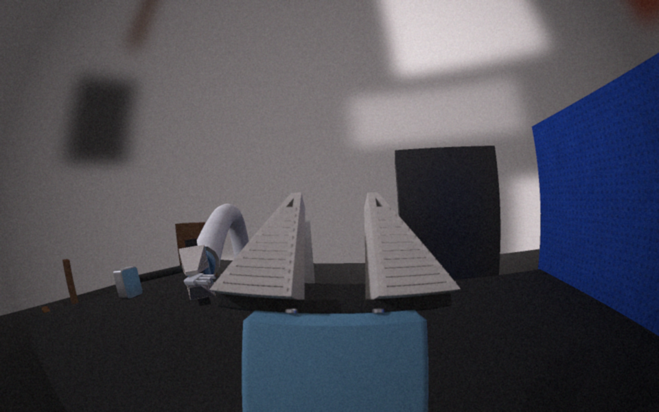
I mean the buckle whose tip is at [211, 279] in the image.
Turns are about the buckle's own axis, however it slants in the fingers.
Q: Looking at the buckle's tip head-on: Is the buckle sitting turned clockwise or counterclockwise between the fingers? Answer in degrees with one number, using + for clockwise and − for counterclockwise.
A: -16
